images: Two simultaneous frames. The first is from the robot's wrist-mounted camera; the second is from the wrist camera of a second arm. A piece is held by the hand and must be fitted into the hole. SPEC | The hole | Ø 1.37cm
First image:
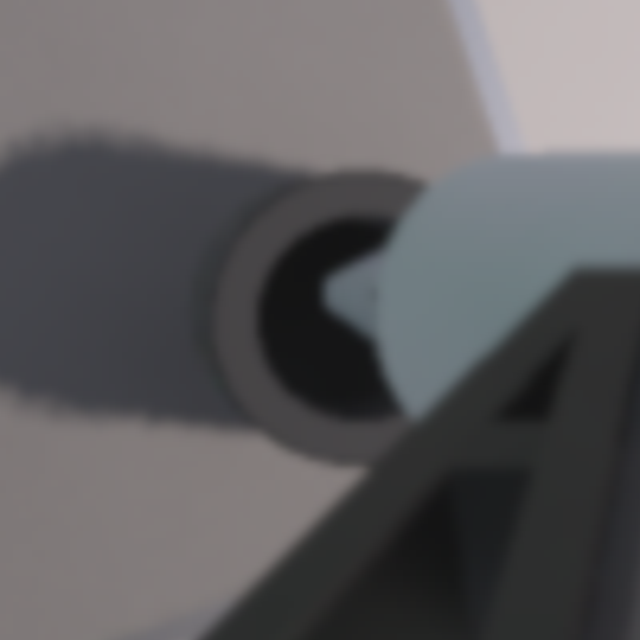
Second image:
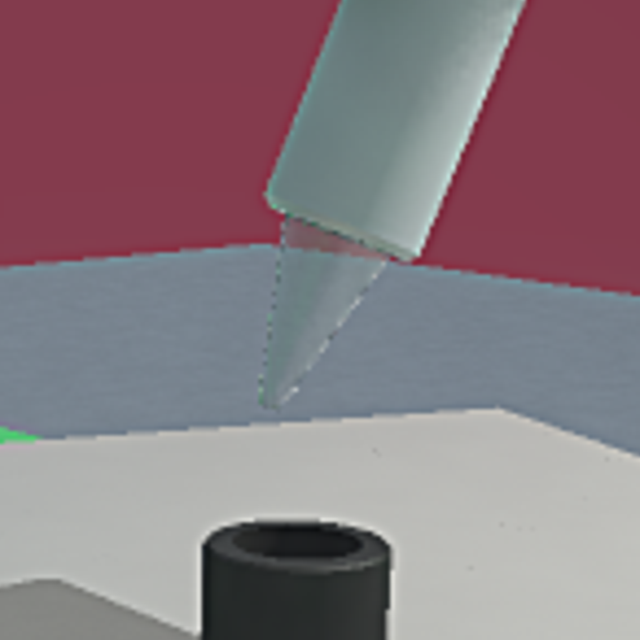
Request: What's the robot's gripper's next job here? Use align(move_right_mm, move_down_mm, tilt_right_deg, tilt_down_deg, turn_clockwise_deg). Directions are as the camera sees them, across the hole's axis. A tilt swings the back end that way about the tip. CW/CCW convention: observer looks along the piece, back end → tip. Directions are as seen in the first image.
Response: align(2.9, 2.1, -21, -1, 0)
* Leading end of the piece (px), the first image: x=342, y=292
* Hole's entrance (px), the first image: x=364, y=318
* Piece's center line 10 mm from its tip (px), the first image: x=427, y=299
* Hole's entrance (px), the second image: x=297, y=542
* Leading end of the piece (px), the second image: x=268, y=406
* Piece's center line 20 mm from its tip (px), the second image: x=343, y=220
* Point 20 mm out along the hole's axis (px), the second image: x=305, y=350
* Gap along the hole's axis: 14.0 mm
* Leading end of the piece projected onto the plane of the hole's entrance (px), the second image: x=263, y=539
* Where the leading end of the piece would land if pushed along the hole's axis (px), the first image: x=318, y=287
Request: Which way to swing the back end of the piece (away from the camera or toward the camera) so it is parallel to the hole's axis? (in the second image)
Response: Toward
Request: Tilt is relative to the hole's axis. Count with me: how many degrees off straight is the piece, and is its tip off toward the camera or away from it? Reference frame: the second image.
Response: 7 degrees, toward the camera.
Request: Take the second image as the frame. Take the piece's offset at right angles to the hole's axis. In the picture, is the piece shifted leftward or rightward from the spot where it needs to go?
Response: It's shifted leftward.
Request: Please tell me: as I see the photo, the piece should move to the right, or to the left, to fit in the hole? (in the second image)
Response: To the right
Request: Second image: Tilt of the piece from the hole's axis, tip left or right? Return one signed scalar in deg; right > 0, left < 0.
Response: -20
